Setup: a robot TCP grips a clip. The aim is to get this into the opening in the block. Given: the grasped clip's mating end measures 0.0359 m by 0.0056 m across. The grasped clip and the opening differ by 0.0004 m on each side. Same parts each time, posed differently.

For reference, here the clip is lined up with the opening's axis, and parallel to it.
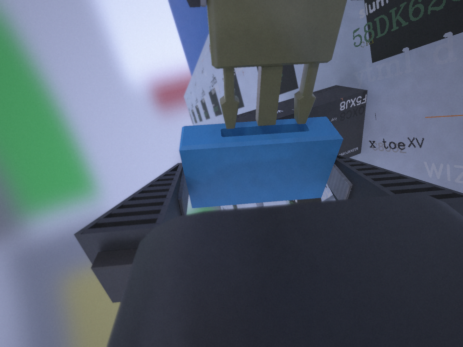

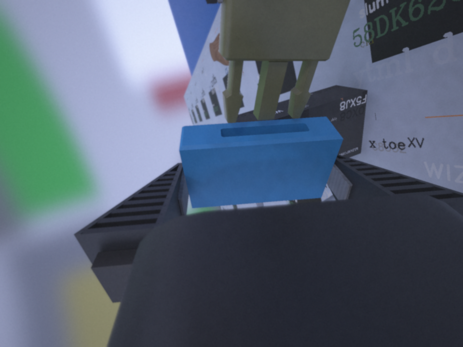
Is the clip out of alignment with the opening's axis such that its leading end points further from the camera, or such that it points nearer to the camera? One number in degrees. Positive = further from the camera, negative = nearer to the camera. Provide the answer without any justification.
-1
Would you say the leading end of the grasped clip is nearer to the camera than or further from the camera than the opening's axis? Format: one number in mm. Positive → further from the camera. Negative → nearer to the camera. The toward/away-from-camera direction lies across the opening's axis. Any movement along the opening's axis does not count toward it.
3.4
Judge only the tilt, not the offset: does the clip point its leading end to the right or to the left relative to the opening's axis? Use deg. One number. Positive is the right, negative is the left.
-7
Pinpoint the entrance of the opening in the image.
[264, 129]
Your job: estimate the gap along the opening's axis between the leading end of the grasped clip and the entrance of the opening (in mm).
3.9

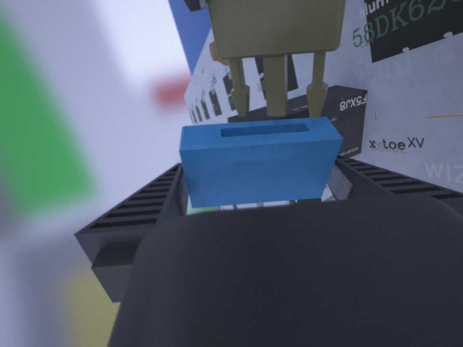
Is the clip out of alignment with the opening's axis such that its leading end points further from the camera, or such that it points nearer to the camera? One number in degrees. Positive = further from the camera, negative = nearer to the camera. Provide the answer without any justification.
2
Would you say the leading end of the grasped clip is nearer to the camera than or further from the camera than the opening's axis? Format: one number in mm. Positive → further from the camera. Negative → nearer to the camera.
3.1
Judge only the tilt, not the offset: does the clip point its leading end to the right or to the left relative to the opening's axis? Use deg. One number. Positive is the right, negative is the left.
9
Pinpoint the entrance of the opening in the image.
[264, 129]
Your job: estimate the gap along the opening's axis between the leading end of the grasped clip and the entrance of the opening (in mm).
6.3

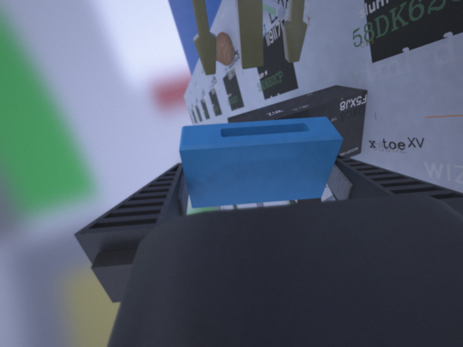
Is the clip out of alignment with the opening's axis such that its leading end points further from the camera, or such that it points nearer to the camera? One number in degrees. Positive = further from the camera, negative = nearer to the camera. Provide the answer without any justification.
1
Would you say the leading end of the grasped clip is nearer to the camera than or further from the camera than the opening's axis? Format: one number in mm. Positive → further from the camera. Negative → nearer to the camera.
0.6
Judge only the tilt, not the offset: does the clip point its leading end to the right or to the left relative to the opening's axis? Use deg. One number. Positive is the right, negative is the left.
5
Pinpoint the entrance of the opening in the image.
[264, 129]
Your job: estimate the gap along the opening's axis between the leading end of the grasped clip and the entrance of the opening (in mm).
25.4

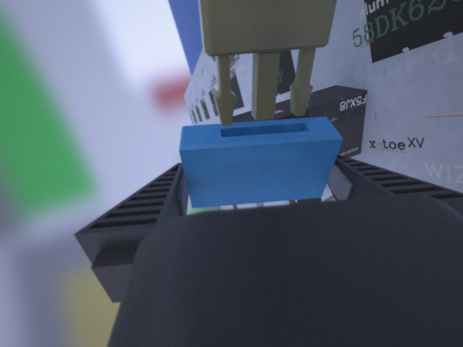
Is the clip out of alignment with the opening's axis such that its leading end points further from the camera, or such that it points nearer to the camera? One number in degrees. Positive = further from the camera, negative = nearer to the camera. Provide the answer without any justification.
-5
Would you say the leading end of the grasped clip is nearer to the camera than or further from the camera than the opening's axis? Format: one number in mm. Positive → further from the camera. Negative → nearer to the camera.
-4.2
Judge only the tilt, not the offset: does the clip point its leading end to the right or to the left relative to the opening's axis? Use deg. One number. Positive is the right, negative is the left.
1
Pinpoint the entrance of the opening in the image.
[264, 129]
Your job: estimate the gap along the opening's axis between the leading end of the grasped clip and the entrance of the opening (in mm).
8.1

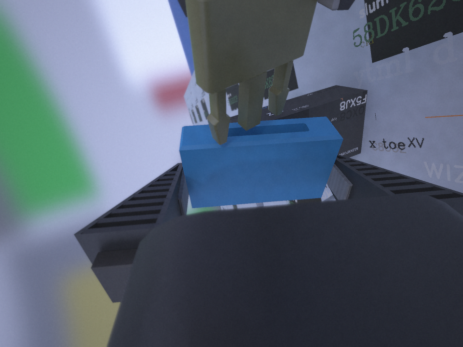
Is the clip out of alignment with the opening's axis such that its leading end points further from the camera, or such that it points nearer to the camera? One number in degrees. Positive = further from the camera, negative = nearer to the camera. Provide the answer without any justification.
10
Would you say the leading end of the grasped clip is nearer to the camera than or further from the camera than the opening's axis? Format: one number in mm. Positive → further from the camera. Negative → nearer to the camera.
-1.3
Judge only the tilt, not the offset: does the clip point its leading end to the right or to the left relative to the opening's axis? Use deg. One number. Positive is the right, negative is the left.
-3
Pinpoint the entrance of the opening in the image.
[264, 129]
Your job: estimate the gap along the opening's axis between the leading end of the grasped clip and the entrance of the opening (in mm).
3.2

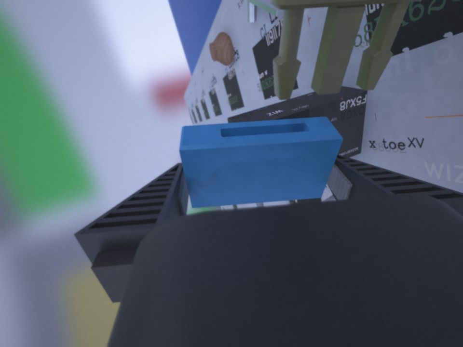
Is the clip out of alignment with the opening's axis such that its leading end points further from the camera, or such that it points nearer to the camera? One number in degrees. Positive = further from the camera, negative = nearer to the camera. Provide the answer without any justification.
0
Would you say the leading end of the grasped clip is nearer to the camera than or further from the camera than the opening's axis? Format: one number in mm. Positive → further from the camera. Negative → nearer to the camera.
-4.8
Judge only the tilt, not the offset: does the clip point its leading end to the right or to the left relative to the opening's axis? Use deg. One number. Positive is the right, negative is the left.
0
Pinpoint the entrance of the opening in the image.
[264, 129]
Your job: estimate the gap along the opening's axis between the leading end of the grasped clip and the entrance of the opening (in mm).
20.5

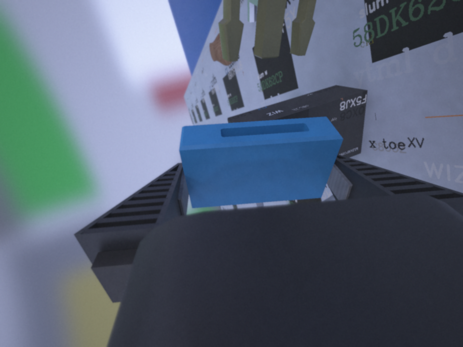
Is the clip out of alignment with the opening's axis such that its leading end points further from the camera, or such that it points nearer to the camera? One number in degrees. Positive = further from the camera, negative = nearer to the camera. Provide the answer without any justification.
-6
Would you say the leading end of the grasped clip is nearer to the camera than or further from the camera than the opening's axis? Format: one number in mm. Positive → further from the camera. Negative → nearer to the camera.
7.7
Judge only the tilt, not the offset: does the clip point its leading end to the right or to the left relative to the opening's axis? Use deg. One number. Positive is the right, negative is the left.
-2
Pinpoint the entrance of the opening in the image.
[264, 129]
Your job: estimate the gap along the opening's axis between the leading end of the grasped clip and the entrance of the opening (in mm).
26.2
